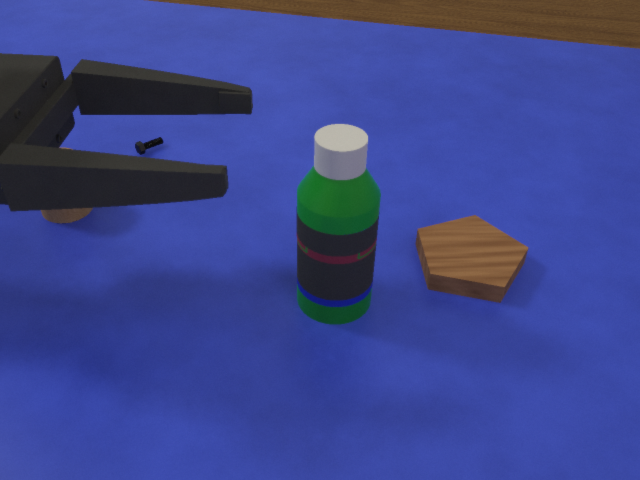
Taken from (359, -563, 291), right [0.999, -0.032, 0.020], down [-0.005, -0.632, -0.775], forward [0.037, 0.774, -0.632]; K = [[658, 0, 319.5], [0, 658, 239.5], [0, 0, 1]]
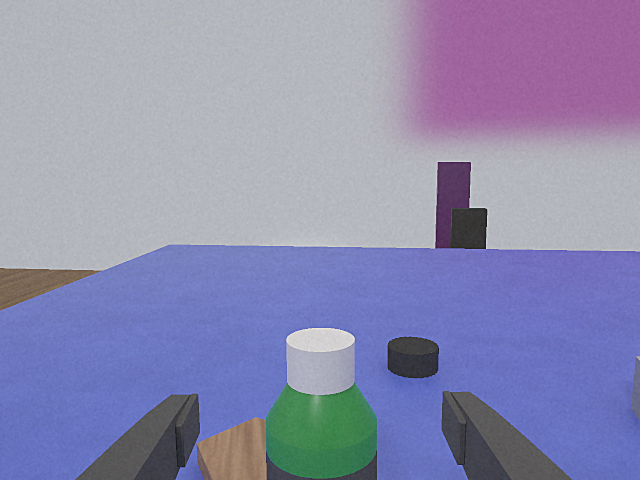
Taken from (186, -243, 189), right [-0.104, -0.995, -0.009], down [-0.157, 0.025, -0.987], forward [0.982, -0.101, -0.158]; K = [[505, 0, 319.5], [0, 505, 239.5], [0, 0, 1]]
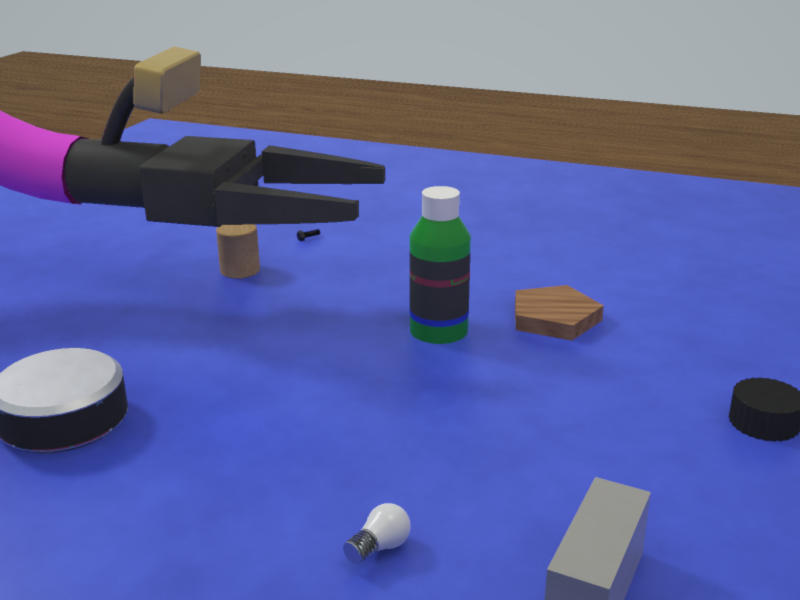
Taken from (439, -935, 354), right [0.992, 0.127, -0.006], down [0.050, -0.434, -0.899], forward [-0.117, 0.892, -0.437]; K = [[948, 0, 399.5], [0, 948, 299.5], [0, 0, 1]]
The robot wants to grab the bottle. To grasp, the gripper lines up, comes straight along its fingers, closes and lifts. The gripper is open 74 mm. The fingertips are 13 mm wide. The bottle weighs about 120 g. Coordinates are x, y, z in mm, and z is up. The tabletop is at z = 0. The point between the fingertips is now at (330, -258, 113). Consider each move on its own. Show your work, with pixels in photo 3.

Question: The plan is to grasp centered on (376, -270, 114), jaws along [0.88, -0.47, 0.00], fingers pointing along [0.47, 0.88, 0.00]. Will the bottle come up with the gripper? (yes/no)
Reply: Open fingertips: (390, 189) and (473, 208)
Their height above the table: 114 mm
Way in: clear.
The fingers overlap it by 5 mm from their tips.
They meet a corner or a slope.
That's too steep for friction to hold.
Answer: no

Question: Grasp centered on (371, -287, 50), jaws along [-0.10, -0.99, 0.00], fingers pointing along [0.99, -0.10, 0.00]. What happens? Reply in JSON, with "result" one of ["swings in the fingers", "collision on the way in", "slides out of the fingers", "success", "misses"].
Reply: Open fingertips: (410, 306) and (431, 266)
Their height above the table: 50 mm
Way in: a finger hits the bottle at (418, 258).
Answer: {"result": "collision on the way in"}

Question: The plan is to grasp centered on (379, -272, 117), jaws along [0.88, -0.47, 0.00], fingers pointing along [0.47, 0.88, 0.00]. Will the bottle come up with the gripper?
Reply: Open fingertips: (393, 185) and (477, 205)
Their height above the table: 117 mm
Way in: clear.
The fingers overlap it by 4 mm from their tips.
They meet a corner or a slope.
That's too steep for friction to hold.
Answer: No.

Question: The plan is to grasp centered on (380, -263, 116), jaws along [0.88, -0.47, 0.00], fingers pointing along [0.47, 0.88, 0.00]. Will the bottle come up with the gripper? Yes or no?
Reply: Open fingertips: (396, 182) and (479, 201)
Their height above the table: 116 mm
Way in: clear.
The fingers overlap it by 13 mm from their tips.
Width at the pads: 27 mm
Once gripped, the pads press on it about 5° from head-on.
Weight: about 120 g
Center of mass: (439, 272)
The pads can hold that.
Answer: Yes

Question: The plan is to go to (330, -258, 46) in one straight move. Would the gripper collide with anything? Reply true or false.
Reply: Path of the gripper's tip: (371, 191) to (373, 272)
Height above the table: 113 mm to 46 mm
Nothing is in the way.
Answer: false
